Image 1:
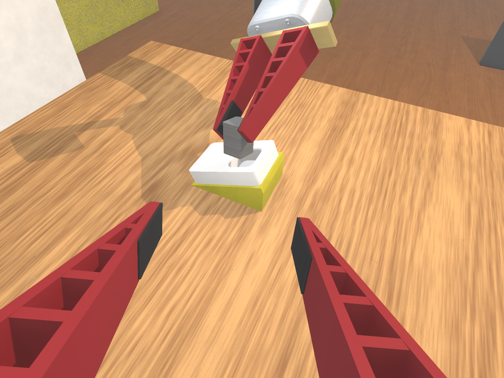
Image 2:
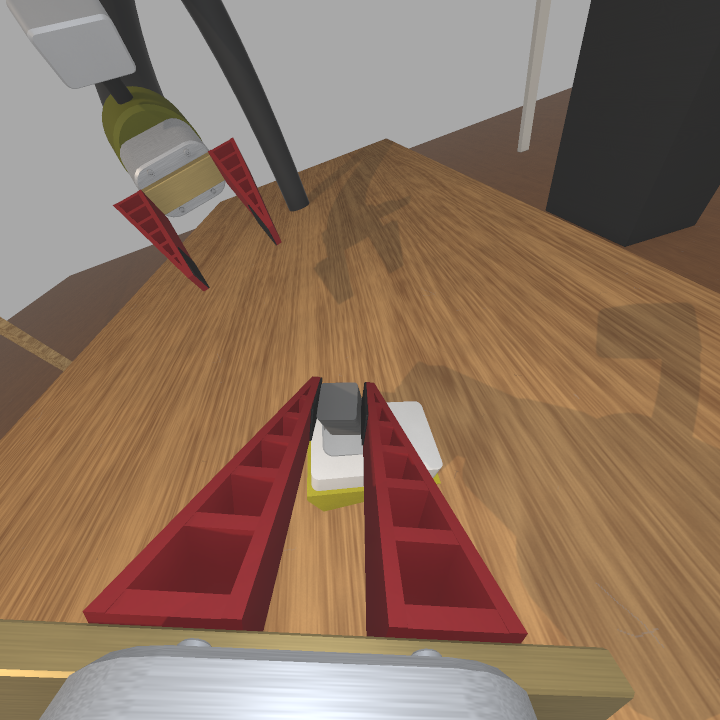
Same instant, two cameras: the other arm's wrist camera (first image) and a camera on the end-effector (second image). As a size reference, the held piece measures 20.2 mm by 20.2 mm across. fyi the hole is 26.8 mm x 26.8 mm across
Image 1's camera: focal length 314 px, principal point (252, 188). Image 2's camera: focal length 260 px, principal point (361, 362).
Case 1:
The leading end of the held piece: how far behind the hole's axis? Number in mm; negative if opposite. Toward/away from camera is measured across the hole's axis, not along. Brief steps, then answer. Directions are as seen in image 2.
Image 2: leading end at (346, 418), hole at (346, 432)
Image 1: leading end at (238, 152), hole at (244, 157)
Let g be the gap along the axis, d the offset away from image 2's camera, and s the offset to the right in image 2
s ≈ -0.9 mm
In image 2 it looks 8.6 mm out along the axis: 0.51 g + 0.86 d = 8.6
In image 1 it looks 5.9 mm out along the axis: 0.87 g - 0.31 d + 0.39 s = 5.9
Solving: g = 8.9 mm, d = 4.7 mm
So: +4.7
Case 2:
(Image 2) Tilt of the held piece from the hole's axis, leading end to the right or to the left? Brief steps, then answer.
Leading end at (346, 418)
20 mm back along its center line: (340, 406)
If it were straight, that would be at (349, 397)
The difference has a component of 7.5 px to the left
At about 1.84 px/mm, that's 7.5 / 1.84 = 4.1 mm
Its tail end leans asin(4.1 / 20) = 12° that way, so its leading end points to the right
So: right
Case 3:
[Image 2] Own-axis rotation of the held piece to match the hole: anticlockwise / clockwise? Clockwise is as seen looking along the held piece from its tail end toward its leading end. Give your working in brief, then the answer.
Across its leading end, its midline runs from (330, 418) to (363, 418)
Matched to the hole, that would run from (330, 420) to (363, 415)
So it's rolled about 10° clockwise
So: anticlockwise
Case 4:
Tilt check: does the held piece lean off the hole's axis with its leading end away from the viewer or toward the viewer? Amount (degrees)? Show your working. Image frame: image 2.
Leading end at (346, 418)
20 mm back along its center line: (340, 406)
If it were straight, that would be at (349, 397)
The difference has a component of 8.8 px toward the viewer
At about 1.48 px/mm, that's 8.8 / 1.48 = 5.9 mm
Its tail end leans asin(5.9 / 20) = 17° that way, so its leading end points away from the viewer
So: away, 17°
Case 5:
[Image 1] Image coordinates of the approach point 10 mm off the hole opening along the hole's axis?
(240, 148)
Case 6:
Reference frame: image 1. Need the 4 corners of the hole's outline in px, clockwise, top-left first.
(238, 149), (262, 148), (250, 166), (225, 166)
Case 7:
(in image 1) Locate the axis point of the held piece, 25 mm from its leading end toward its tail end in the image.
(238, 125)
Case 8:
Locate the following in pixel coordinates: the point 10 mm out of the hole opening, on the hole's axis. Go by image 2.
(347, 424)
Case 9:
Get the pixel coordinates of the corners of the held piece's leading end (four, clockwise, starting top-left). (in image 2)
(331, 402), (364, 402), (363, 435), (328, 434)
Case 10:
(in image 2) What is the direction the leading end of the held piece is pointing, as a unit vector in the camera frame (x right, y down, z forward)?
[0.12, 0.49, 0.86]
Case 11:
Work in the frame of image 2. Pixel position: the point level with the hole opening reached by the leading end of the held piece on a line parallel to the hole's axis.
(345, 426)
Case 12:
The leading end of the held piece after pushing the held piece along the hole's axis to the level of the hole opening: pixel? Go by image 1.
(241, 160)
